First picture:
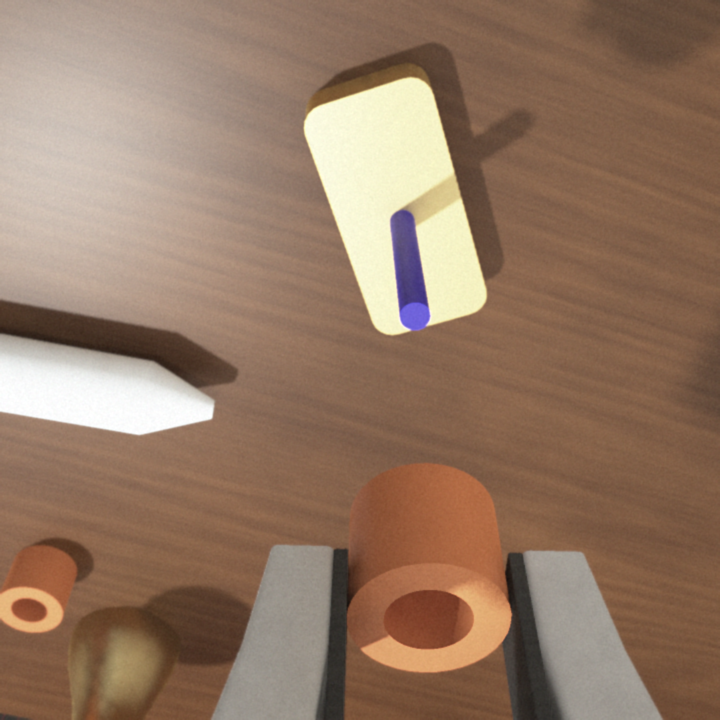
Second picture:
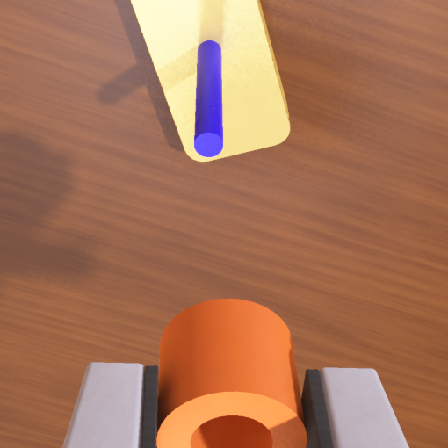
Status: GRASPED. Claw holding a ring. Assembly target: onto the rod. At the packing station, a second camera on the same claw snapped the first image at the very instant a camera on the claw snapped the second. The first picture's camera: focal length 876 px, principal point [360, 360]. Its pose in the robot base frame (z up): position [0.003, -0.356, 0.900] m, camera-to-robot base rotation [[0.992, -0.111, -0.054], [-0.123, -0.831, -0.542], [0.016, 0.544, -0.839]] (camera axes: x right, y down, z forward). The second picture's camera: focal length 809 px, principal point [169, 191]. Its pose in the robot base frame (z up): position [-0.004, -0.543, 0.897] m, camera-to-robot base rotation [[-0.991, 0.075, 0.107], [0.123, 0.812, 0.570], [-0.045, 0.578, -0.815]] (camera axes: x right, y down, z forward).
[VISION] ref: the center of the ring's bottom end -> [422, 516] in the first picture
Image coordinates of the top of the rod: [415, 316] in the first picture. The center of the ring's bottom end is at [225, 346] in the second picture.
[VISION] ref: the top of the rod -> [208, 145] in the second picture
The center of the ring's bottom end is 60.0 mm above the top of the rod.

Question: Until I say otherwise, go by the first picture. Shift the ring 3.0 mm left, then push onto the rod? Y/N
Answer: No. That move goes the wrong way. Shift the ring 3.0 mm right. Then slide it straight on.
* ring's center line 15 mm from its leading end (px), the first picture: [427, 596]
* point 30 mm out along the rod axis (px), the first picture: [426, 401]
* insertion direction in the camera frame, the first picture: [-0.02, -0.54, 0.84]
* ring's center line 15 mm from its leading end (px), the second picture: [230, 420]
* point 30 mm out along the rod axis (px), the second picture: [207, 228]
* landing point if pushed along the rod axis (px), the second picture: [222, 148]
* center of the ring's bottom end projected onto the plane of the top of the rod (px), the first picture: [400, 313]

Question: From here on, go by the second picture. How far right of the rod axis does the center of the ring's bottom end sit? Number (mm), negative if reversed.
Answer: 3.1
